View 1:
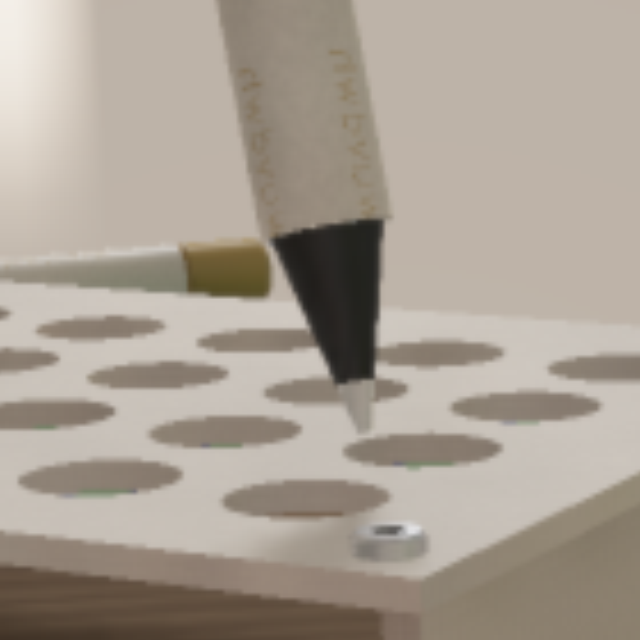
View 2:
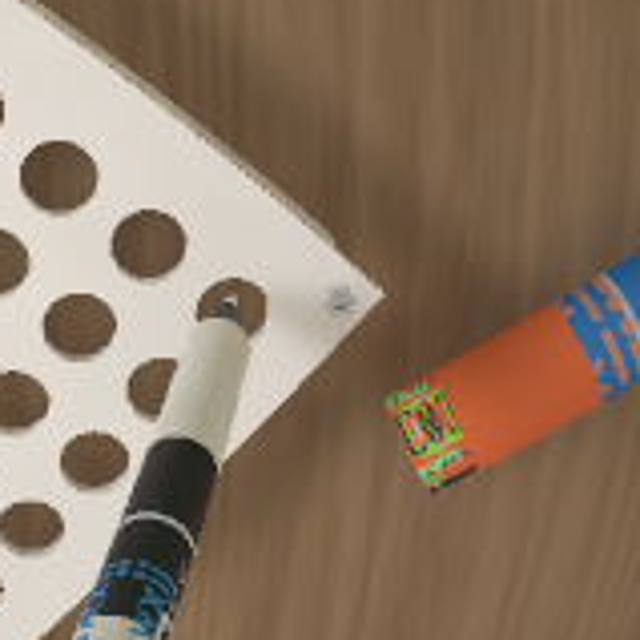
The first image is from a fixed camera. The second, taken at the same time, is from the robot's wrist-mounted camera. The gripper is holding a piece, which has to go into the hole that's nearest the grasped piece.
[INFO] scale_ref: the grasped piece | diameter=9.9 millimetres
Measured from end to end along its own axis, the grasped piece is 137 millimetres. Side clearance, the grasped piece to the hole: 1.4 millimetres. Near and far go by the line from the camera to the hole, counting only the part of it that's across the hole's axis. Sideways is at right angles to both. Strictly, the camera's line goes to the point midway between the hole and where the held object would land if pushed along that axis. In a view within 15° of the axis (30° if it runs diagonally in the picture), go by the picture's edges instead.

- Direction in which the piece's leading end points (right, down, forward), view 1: [0.18, 0.98, 0.09]
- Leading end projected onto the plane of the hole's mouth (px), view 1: (366, 492)
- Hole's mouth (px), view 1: (305, 498)
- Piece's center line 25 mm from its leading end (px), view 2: (207, 383)
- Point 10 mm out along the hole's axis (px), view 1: (301, 364)
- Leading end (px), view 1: (364, 432)
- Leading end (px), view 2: (233, 298)
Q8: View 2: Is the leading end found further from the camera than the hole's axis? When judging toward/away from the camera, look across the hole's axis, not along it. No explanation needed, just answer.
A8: No
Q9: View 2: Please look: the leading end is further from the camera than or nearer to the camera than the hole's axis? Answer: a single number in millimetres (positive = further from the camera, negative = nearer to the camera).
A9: -5
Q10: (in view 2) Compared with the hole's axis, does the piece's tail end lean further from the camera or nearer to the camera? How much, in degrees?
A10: 1.9° further
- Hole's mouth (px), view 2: (233, 314)
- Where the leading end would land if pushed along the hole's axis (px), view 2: (229, 287)
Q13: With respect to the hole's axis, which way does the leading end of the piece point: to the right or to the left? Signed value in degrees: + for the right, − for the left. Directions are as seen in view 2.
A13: 16.2
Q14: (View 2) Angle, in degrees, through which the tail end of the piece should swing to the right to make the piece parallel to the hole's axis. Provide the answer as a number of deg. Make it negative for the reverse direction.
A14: 16.2
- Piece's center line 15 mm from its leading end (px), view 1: (327, 231)
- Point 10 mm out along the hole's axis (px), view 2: (240, 340)
